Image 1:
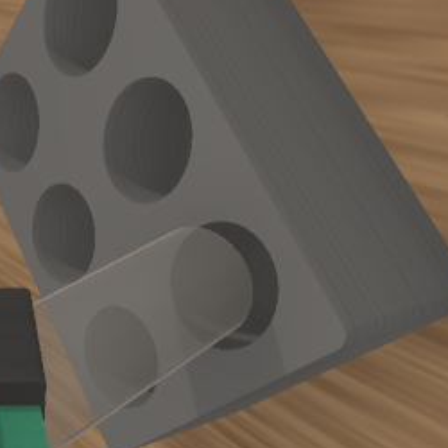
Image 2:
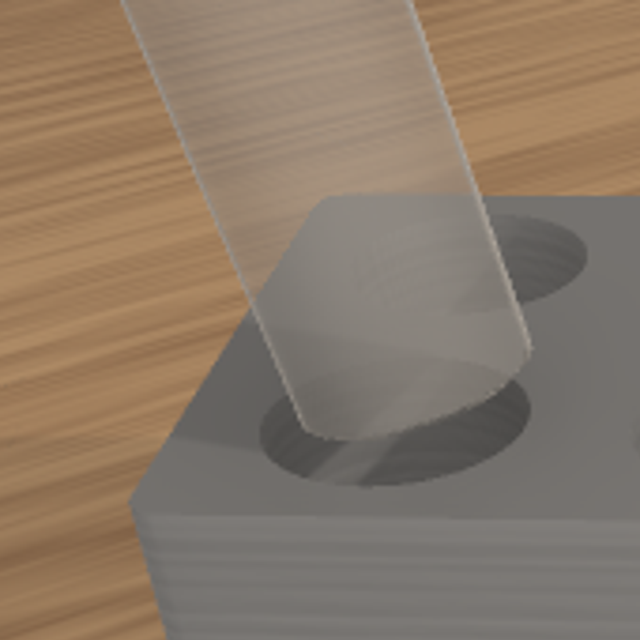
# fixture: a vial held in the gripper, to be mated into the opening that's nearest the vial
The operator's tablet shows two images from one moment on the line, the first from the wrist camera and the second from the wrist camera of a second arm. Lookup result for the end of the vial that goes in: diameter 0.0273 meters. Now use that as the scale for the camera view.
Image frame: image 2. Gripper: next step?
Swing the vial's tail end 11 degrees right and 7 degrees towards the camera, pivoting on its tip. Shift the vial 3.1 mm left. Then guide it straight in.

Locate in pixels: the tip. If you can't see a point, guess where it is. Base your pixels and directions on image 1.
(202, 281)

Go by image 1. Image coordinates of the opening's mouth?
(219, 286)

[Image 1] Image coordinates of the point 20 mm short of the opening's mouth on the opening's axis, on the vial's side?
(159, 299)

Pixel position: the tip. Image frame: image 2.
(419, 389)

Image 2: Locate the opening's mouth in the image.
(395, 418)

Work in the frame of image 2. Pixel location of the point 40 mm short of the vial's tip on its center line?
(278, 26)

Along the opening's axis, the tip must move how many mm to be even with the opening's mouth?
2.9 mm

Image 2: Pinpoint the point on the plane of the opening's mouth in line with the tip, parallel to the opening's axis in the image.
(423, 413)

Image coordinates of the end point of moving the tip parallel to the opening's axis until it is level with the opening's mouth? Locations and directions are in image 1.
(210, 279)
